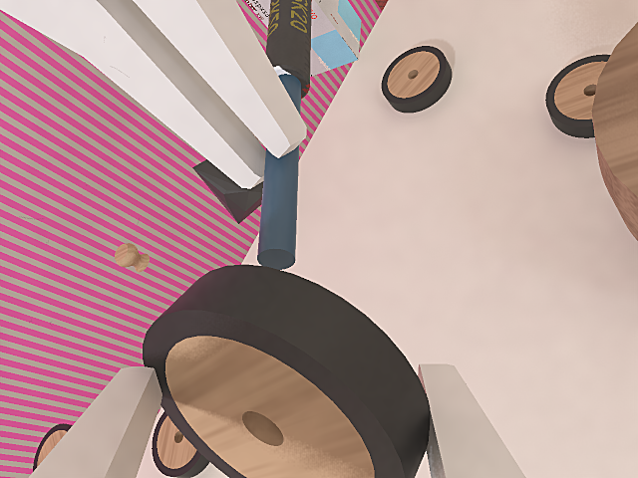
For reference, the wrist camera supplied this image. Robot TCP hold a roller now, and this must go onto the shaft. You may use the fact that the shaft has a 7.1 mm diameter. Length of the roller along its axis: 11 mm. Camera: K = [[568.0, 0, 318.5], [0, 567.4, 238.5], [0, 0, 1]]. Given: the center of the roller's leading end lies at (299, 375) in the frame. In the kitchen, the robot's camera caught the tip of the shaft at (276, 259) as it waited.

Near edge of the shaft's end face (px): (276, 248)
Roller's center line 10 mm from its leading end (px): (267, 421)
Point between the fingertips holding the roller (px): (288, 379)
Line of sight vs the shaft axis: 56.3 deg
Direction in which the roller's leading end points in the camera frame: [0.47, -0.55, 0.70]
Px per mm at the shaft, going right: 5.4
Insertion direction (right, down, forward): [0.00, -0.81, 0.59]
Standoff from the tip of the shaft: 21 mm
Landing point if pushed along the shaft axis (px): (302, 266)
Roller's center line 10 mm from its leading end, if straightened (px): (298, 436)
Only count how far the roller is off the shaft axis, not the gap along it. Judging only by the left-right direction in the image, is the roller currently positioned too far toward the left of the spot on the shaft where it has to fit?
No
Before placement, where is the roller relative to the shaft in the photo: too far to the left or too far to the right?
It's too far to the right.
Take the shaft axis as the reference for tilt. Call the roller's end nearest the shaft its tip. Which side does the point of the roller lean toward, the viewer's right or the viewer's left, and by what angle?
The viewer's right, 28.5°
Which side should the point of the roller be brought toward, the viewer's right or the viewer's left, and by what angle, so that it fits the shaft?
The viewer's left, 28.5°
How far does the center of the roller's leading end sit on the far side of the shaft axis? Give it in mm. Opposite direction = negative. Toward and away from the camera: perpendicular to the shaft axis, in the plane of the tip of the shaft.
+2
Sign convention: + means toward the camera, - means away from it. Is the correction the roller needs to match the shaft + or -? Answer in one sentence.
The correction is +.
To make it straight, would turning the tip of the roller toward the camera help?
Yes
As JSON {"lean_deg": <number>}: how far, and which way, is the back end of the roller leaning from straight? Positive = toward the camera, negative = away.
{"lean_deg": 14.1}
